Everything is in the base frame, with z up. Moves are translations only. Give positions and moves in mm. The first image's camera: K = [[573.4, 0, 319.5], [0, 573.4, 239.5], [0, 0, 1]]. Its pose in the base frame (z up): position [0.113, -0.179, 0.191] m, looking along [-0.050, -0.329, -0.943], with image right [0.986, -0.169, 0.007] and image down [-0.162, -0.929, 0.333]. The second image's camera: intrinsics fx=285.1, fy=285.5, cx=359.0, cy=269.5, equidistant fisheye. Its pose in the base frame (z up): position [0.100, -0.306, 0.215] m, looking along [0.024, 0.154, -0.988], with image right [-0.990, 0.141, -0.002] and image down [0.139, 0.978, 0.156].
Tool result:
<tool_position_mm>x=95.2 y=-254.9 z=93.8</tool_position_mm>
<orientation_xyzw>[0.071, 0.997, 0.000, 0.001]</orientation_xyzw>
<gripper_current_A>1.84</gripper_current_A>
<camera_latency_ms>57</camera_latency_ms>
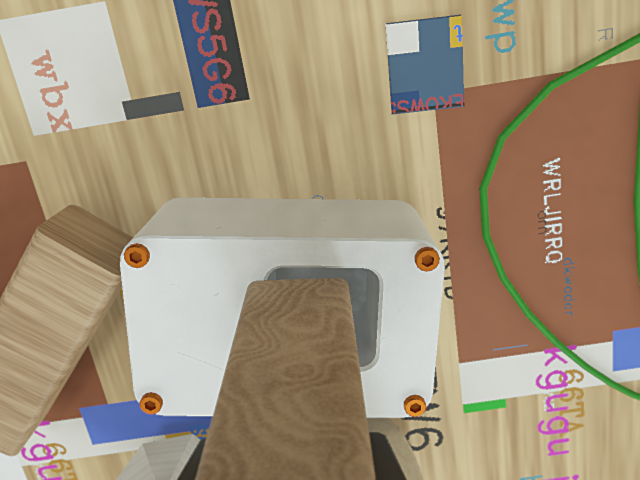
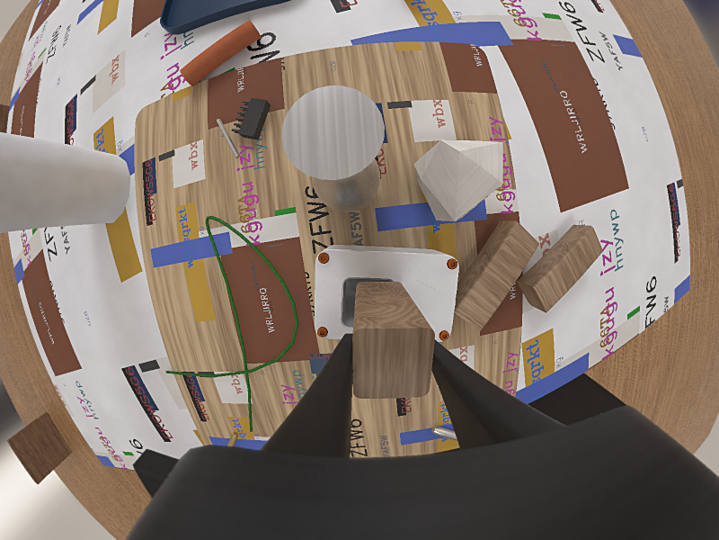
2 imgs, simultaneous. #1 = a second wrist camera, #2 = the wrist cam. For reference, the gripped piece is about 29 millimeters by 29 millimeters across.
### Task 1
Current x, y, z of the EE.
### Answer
x=95.2 y=-254.9 z=93.8
